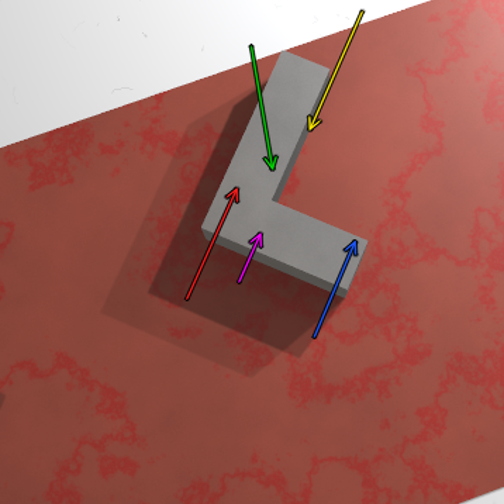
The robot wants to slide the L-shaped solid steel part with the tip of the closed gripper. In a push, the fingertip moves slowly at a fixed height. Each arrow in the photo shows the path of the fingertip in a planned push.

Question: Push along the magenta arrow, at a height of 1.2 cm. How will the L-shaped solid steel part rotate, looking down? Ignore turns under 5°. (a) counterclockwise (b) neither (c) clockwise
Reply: b

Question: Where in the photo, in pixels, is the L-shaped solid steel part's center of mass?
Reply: (281, 186)

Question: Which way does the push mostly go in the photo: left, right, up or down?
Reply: up
